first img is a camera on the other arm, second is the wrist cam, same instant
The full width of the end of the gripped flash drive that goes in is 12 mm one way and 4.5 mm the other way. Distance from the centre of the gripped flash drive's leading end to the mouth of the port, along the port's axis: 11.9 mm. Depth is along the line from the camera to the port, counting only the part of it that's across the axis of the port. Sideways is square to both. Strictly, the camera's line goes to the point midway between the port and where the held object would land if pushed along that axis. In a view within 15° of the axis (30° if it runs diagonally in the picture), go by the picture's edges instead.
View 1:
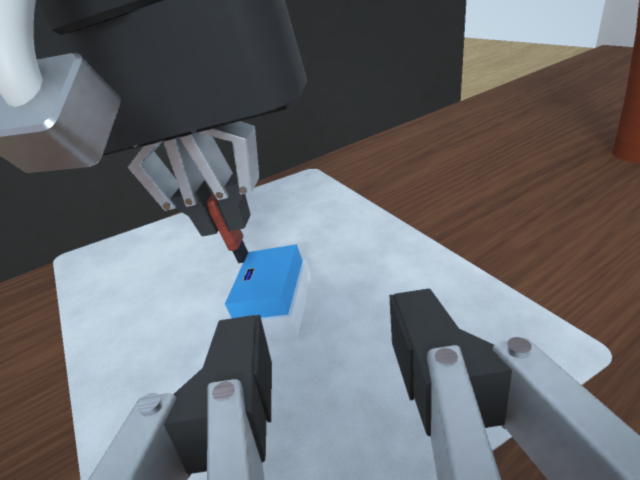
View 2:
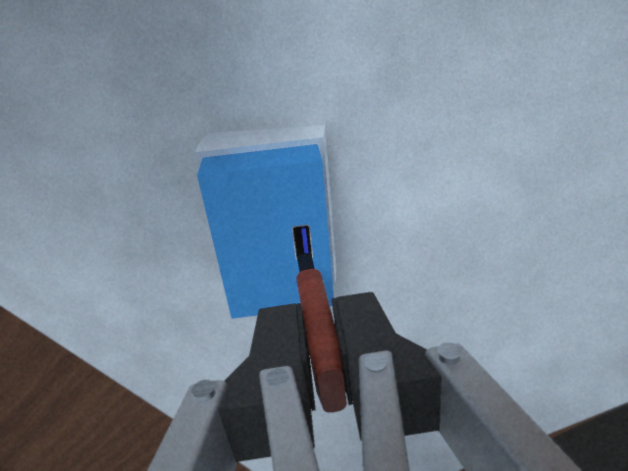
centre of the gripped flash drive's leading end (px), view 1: [243, 258]
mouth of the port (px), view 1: [248, 274]
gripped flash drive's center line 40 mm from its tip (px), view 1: [218, 206]
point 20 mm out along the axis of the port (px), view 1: [238, 250]
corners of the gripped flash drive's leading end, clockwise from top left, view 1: [242, 253], [248, 252], [244, 262], [238, 263]
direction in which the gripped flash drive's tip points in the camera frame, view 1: [0.31, 0.82, 0.47]
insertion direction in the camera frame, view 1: [0.27, 0.82, 0.51]
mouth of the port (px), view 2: [302, 242]
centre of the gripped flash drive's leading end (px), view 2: [306, 269]
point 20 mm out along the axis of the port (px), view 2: [307, 277]
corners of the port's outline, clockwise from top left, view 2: [292, 227], [308, 225], [312, 257], [296, 259]
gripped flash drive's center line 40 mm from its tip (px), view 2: [327, 367]
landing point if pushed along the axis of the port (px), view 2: [303, 249]
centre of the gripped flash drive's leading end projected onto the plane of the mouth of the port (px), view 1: [249, 272]
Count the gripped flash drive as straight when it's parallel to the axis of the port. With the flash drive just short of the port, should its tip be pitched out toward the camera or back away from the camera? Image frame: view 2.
Back away from the camera
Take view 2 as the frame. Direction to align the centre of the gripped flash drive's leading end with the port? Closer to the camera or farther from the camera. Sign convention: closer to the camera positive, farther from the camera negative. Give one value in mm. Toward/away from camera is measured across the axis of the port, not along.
+3
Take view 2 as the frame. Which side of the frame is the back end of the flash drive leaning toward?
Right
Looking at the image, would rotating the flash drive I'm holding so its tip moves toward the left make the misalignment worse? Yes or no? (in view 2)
Yes
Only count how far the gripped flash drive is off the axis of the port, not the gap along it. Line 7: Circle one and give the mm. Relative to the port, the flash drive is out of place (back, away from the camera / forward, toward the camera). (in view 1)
Back, away from the camera, 2 mm
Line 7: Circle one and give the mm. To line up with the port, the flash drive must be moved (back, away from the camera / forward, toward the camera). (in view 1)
Forward, toward the camera, 2 mm
